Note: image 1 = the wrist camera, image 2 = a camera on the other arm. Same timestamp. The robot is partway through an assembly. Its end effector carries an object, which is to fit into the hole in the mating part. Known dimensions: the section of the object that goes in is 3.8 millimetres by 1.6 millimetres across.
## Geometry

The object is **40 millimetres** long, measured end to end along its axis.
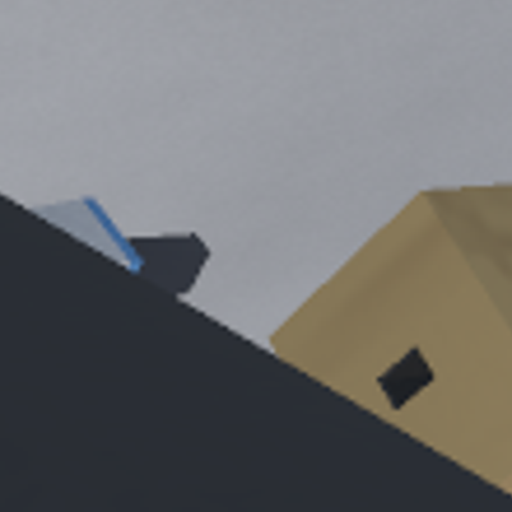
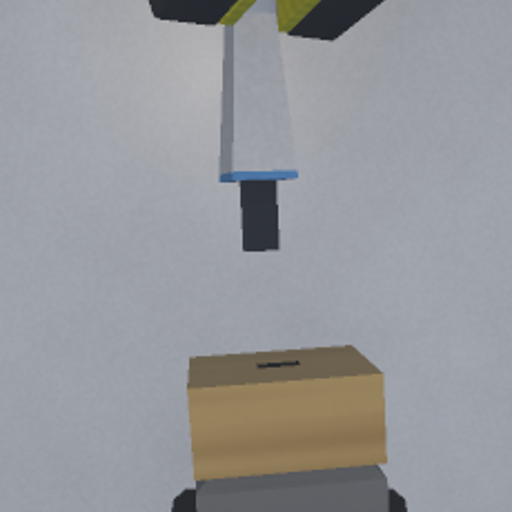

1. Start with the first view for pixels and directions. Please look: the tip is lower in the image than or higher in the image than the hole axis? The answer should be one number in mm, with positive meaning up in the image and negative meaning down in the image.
8.4
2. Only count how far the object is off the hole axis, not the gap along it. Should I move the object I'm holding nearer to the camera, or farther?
I should move it nearer.
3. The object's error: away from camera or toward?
Away from the camera.
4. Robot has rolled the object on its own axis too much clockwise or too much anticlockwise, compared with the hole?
anticlockwise
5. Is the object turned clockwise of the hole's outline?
No.
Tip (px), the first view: (193, 263)
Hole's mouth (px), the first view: (405, 378)
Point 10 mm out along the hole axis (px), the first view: (283, 393)
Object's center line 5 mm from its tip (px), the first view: (131, 268)
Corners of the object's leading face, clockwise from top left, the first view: (197, 233), (212, 251), (189, 293), (174, 275)
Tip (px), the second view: (261, 250)
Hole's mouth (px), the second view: (278, 364)
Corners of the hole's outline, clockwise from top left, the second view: (258, 364), (296, 361), (298, 364), (259, 367)
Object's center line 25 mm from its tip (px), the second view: (250, 16)
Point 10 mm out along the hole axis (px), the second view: (272, 267)
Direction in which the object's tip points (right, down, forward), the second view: [0.04, 0.99, 0.16]
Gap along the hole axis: 11.2 mm
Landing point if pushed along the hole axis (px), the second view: (267, 349)
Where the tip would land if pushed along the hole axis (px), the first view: (326, 251)
